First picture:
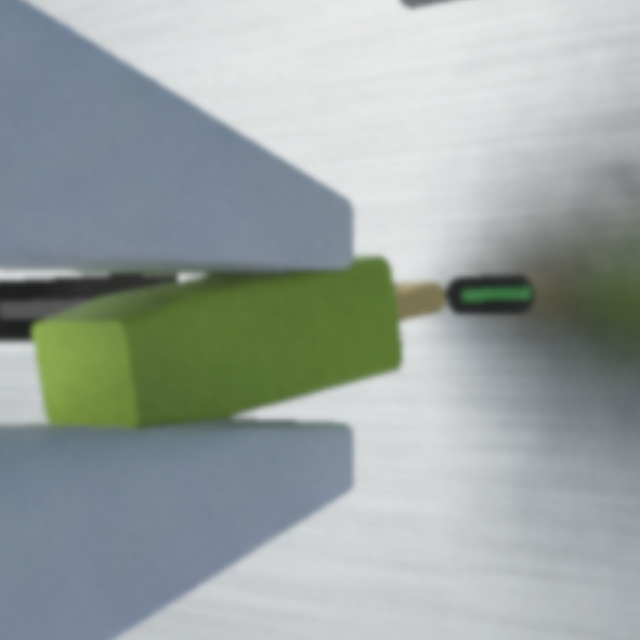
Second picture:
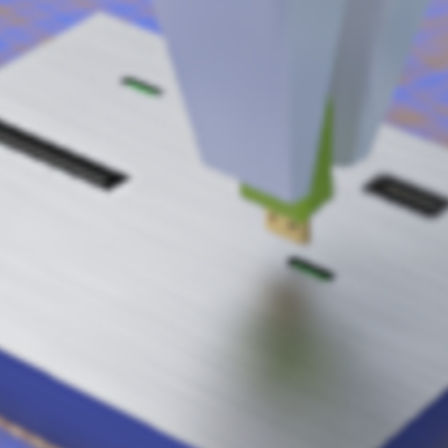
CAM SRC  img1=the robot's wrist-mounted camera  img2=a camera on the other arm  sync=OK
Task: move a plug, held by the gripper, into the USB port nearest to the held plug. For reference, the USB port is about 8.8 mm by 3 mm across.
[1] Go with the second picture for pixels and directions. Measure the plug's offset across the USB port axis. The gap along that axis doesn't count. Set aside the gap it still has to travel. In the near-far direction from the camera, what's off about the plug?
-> It's too far from the camera.

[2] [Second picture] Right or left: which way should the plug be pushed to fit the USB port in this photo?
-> It should be pushed to the right.

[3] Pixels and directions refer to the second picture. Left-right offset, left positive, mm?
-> 3 mm

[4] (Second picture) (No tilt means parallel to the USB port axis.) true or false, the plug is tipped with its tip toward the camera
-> false

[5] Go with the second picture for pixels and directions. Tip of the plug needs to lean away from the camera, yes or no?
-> No

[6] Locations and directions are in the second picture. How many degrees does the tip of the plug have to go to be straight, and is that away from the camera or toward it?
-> 4°, toward the camera
